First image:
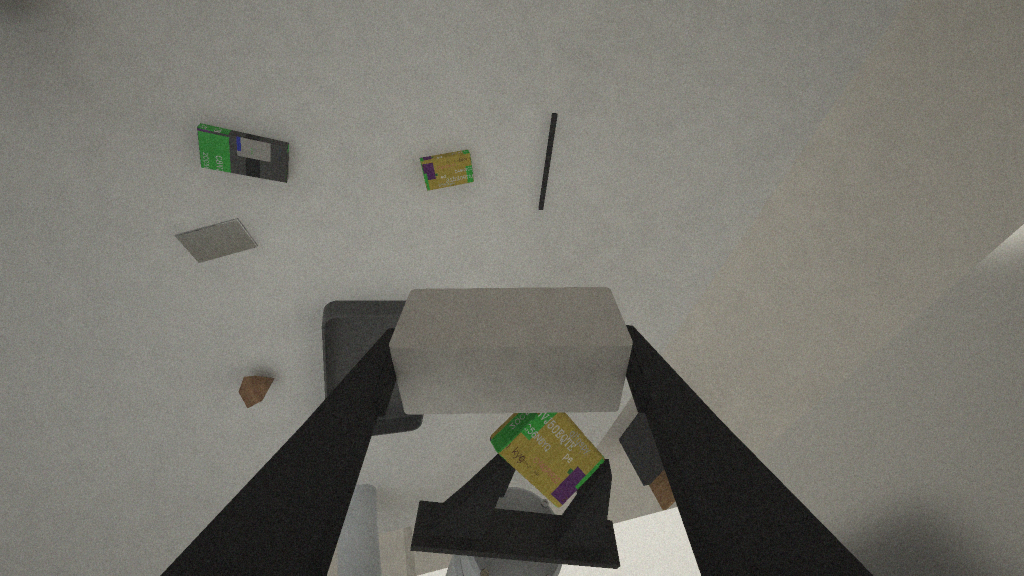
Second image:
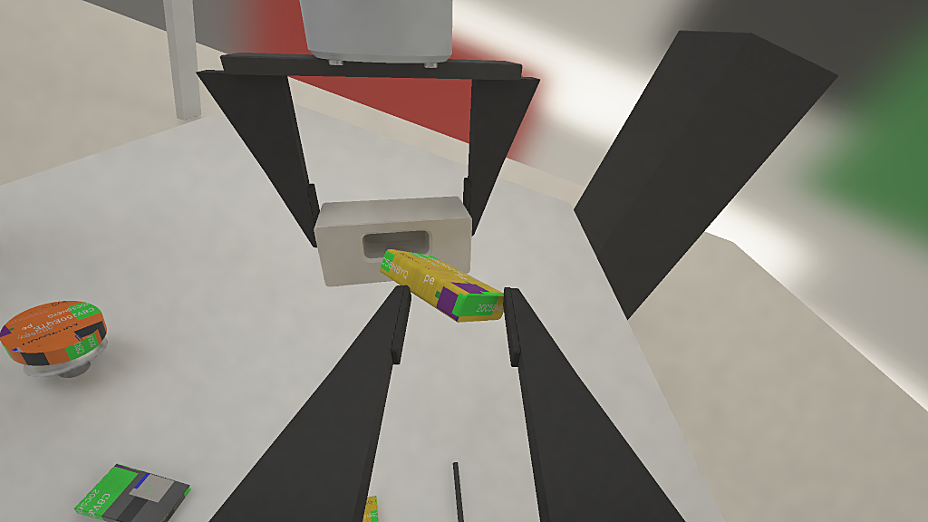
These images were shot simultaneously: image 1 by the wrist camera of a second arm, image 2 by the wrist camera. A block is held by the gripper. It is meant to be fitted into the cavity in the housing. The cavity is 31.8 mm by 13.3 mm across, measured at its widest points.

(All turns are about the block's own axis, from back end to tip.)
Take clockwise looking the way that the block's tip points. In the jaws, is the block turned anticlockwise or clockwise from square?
clockwise
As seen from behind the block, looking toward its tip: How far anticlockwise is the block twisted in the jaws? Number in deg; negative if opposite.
-27
